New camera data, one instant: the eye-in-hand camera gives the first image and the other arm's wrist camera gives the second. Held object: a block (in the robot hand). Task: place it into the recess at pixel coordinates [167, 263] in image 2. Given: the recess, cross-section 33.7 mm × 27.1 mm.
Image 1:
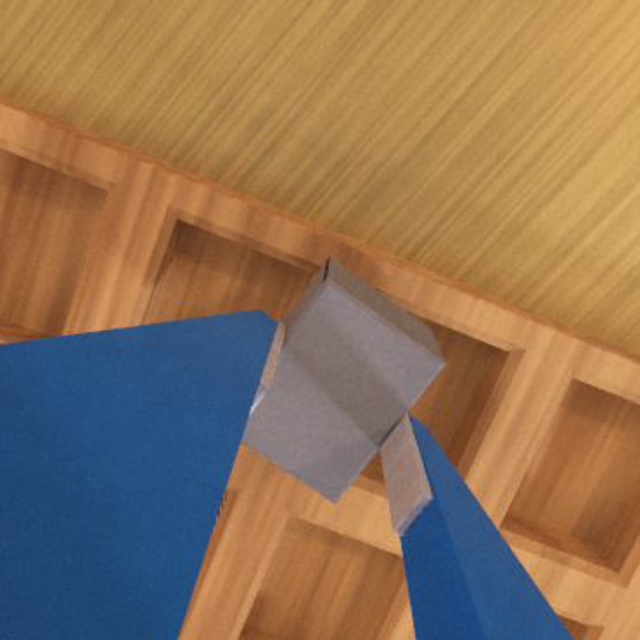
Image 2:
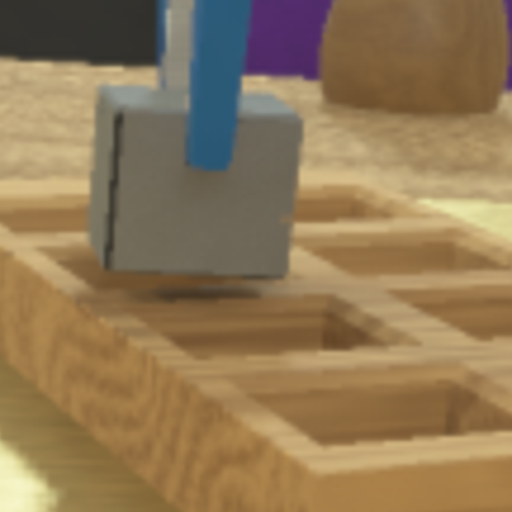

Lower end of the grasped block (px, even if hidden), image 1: [333, 356]
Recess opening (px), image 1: [411, 408]
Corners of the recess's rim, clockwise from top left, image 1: [380, 301], [512, 354], [440, 508], [313, 460]
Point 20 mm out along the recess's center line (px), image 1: [421, 441]
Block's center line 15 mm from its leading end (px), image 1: [332, 378]
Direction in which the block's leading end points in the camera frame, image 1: [0.01, -0.29, 0.96]
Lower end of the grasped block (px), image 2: [184, 260]
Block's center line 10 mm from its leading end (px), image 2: [189, 198]
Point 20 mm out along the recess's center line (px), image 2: [174, 143]
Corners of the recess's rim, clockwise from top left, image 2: [47, 249], [224, 241], [291, 277], [103, 287]
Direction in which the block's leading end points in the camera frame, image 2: [-0.07, 0.91, 0.41]
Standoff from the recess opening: 4.9 mm
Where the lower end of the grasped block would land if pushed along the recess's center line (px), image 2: [182, 290]
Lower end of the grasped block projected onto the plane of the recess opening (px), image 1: [333, 350]
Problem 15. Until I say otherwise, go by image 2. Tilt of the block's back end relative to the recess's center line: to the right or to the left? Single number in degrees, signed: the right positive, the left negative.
2
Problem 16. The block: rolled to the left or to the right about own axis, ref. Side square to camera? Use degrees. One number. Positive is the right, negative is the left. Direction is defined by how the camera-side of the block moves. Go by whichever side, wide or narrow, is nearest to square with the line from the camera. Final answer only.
11
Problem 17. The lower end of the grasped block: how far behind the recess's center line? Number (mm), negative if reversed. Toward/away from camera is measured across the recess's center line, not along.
-18.6
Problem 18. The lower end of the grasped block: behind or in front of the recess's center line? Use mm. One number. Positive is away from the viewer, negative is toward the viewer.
-18.6
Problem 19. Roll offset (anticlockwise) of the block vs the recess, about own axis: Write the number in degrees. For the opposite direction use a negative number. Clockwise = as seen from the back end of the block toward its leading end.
-14
